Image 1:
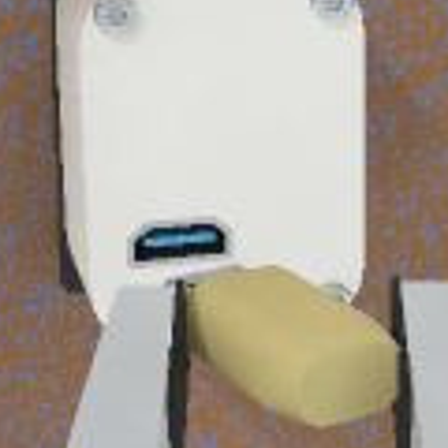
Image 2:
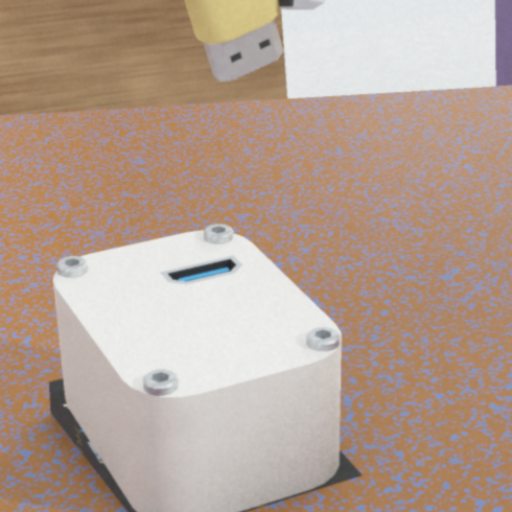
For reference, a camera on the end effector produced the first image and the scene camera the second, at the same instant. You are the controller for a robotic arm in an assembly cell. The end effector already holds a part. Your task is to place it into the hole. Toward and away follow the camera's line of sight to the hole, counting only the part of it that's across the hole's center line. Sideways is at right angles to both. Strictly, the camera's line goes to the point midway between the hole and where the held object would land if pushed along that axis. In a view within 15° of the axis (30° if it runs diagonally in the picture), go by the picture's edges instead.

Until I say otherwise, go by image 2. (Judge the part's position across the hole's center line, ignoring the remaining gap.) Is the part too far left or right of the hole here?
right
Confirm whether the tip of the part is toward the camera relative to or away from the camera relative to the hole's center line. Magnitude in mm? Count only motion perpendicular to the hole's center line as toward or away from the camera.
toward, 7.9 mm
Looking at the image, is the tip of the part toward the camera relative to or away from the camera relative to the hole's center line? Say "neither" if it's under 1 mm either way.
toward
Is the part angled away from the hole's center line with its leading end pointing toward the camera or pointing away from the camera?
away
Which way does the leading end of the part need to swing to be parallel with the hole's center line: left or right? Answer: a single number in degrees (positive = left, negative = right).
14
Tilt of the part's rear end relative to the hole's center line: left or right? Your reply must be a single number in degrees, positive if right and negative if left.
-14
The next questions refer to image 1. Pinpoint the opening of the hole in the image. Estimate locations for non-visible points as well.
[180, 241]
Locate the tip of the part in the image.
[202, 286]
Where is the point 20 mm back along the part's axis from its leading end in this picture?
[284, 339]
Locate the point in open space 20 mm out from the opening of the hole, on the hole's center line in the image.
[208, 286]
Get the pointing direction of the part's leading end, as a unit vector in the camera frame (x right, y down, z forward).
[-0.53, -0.18, 0.83]
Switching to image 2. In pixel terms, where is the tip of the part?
[251, 66]
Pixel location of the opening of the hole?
[204, 271]
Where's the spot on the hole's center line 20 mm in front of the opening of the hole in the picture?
[200, 185]
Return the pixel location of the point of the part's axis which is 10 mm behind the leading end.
[237, 19]
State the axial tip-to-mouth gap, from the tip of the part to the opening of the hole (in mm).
48.2 mm
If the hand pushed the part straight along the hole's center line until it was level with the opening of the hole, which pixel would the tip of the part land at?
[255, 288]
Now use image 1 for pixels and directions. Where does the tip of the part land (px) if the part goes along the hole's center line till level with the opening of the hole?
[136, 175]
